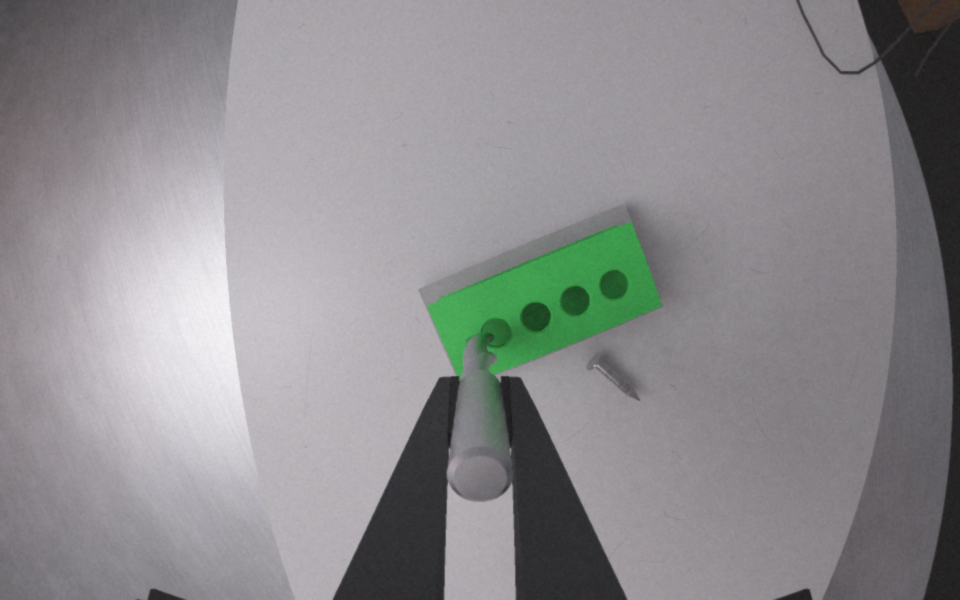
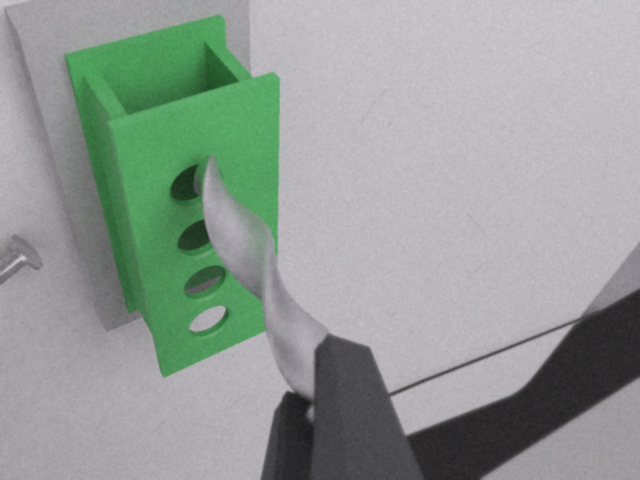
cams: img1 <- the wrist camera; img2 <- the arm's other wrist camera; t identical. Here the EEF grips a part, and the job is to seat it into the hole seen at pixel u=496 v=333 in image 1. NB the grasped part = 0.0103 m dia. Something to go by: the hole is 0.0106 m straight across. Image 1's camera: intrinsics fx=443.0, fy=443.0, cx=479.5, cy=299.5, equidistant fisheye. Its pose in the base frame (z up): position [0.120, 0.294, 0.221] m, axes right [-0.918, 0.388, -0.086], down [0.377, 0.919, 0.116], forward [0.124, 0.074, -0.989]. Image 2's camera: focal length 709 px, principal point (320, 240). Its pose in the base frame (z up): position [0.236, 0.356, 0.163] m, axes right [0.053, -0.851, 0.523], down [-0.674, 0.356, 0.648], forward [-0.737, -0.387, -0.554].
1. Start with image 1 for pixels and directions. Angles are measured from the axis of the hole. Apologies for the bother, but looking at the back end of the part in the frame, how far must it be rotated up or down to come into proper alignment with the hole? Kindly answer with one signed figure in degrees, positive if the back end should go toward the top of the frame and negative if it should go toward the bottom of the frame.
+2°
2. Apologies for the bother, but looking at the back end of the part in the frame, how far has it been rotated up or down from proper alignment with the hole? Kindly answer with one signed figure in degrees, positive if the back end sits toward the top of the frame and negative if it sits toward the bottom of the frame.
-2°
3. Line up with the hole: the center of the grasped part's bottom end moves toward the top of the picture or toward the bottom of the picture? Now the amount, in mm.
2 mm up
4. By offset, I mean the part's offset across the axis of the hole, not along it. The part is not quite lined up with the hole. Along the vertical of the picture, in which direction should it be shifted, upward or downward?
Upward
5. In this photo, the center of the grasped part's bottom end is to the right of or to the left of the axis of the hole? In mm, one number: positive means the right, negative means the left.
-6
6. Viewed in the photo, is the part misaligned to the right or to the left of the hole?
Left
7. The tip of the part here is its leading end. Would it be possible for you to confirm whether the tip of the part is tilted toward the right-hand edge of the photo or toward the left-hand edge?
It is tilted toward the left-hand edge.
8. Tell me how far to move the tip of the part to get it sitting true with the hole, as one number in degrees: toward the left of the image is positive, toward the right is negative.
-5°
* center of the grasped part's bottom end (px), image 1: (480, 339)
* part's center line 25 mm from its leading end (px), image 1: (480, 359)
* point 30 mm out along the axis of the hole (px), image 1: (491, 352)
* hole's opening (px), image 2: (196, 187)
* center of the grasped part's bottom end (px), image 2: (205, 175)
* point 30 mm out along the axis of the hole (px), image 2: (270, 291)
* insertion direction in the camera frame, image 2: [-0.52, -0.65, 0.55]
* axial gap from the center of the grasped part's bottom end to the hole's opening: 4 mm
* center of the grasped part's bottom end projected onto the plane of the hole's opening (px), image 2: (197, 163)
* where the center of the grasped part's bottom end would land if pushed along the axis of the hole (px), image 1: (480, 337)
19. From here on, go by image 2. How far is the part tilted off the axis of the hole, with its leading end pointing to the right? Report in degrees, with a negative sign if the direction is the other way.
5
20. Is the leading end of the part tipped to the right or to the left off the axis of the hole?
right
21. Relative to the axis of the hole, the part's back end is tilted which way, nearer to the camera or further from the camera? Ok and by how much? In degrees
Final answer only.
2° further
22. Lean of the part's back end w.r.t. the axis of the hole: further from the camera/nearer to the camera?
further
